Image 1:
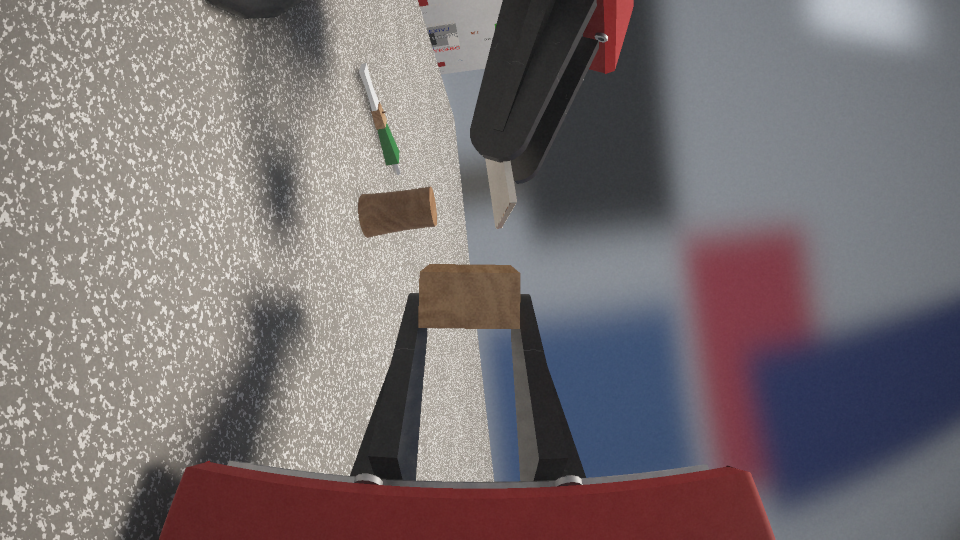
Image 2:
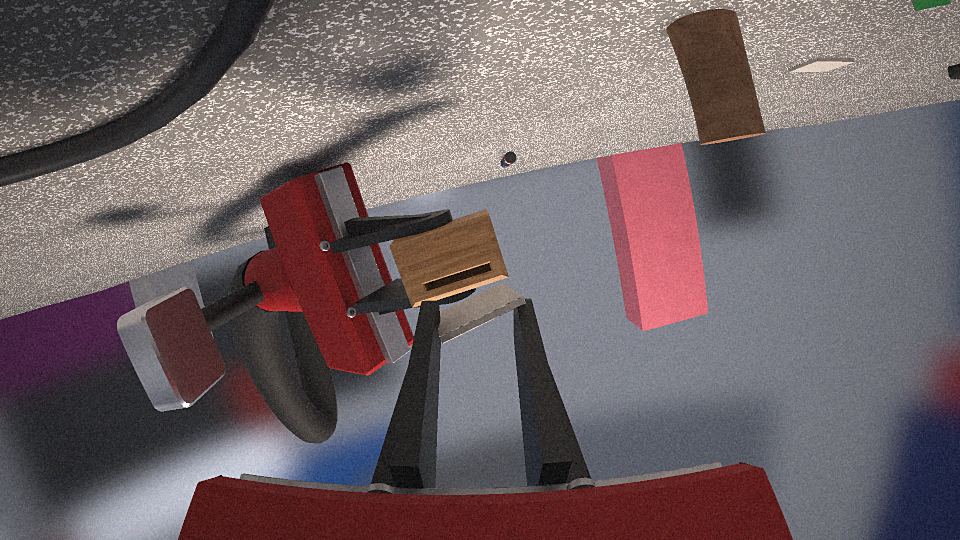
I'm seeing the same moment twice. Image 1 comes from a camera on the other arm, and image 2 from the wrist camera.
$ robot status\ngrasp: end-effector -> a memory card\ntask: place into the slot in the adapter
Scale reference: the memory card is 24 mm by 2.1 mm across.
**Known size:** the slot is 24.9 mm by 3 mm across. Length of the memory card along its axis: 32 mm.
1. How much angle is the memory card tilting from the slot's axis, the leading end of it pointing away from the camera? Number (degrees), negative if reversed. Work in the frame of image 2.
9
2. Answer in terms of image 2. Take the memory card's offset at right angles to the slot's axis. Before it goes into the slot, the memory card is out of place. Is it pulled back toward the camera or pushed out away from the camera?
Pushed out
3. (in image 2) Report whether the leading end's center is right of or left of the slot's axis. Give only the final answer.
right
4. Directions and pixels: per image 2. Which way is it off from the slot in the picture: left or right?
Right
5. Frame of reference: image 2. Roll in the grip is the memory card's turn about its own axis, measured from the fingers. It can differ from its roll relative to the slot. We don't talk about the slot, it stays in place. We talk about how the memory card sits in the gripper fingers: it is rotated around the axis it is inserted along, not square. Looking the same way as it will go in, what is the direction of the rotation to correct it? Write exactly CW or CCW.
CW
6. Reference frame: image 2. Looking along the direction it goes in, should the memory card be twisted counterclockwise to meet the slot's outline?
No.
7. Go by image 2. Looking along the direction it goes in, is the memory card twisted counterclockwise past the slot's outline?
Yes.
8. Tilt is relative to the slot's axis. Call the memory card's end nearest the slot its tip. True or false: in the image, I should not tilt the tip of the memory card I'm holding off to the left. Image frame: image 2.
True
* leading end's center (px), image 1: (505, 216)
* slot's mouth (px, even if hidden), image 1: (490, 271)
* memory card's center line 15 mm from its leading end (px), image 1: (498, 172)
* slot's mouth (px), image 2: (457, 277)
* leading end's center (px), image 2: (470, 301)
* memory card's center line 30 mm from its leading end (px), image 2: (482, 318)
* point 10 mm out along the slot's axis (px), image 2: (458, 285)
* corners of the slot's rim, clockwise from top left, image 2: (424, 284), (489, 263), (491, 270), (426, 291)
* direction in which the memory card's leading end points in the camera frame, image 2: [-0.12, -0.08, 0.99]
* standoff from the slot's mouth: 17 mm
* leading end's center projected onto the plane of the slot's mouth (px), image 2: (468, 286)
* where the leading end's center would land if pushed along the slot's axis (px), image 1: (505, 272)
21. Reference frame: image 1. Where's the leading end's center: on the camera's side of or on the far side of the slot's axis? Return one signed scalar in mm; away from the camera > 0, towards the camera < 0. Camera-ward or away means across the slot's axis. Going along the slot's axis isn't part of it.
3
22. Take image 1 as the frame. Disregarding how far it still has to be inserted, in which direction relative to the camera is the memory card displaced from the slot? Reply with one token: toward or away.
away
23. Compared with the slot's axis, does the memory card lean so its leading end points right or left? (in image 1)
right
